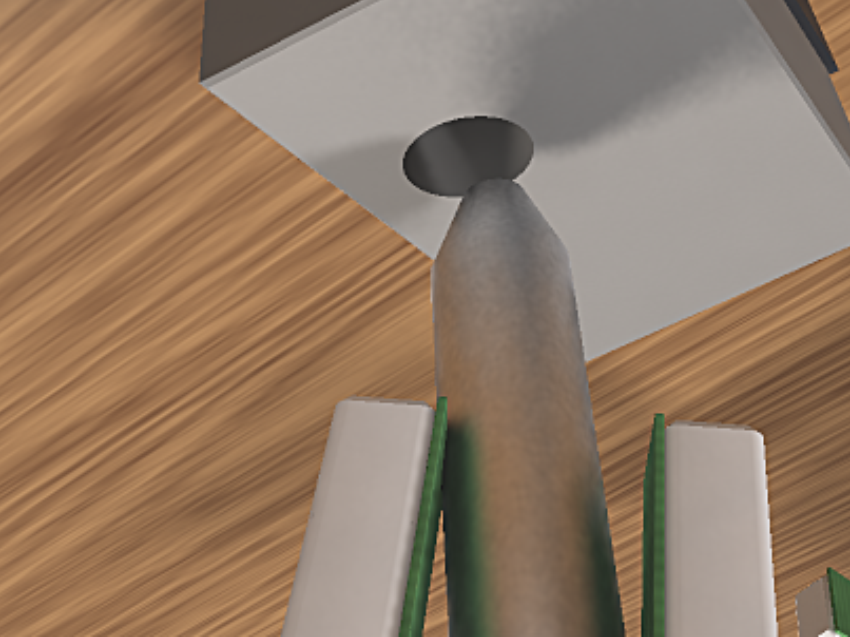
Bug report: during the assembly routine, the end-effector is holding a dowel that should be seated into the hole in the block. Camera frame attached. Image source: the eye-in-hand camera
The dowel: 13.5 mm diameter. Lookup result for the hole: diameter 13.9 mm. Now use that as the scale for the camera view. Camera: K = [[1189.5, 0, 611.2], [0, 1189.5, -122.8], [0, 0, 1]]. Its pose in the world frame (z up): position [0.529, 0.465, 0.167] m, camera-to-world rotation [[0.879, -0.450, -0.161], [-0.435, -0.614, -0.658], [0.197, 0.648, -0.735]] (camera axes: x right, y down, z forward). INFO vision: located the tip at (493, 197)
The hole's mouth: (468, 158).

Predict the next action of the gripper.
Tilt the dowel's tail end 2° right, pivoting on its tip. Shift the dowel 2.0 mm left and 0.7 mm away from the camera. Then slide it straight in.

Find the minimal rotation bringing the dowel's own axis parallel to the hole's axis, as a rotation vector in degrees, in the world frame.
[1, 2, 0]

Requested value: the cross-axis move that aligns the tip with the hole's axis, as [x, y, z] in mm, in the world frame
[-2.1, 0.2, 0.0]
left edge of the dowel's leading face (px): (462, 201)
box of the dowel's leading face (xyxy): [462, 178, 524, 215]
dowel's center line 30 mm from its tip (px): (524, 502)
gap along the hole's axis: 5.8 mm
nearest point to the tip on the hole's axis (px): (475, 204)
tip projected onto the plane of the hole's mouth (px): (486, 151)
